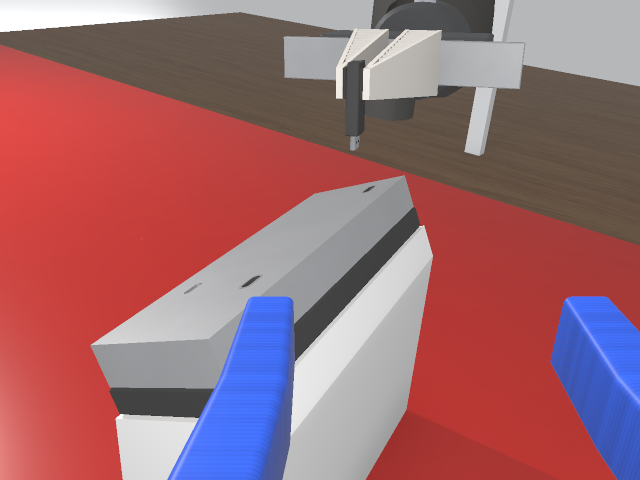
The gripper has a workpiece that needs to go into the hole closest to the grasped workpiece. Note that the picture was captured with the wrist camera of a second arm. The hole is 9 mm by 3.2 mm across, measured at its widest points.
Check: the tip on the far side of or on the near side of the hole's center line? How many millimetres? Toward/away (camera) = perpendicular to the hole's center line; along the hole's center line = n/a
Unclear from this view: somewhere between 8.0 mm to the near side and 2.0 mm to the far side. A closer look or another angle would help.
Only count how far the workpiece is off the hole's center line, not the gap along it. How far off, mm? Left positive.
0.8 mm
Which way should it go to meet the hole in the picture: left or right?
Right
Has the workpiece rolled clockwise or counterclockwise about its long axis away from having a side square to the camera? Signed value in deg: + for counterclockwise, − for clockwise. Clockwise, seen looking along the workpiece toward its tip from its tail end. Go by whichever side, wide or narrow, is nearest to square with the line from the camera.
-16
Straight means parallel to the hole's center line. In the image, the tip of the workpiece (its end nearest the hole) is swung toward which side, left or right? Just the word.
left
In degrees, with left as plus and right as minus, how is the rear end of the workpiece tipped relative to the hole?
-18°
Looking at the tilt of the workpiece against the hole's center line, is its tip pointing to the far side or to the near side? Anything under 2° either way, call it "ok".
Far side
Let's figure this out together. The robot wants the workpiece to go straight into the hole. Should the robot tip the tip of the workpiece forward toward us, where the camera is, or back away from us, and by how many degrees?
Forward toward us, 7 degrees.
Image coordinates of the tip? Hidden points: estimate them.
(354, 148)
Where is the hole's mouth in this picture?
(368, 189)
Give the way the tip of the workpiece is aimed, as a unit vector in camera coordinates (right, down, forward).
[0.00, 0.92, 0.39]
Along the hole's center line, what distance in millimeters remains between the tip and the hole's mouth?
20.1 mm
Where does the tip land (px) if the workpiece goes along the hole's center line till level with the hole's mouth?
(367, 189)
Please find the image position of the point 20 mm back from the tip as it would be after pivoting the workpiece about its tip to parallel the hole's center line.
(341, 106)
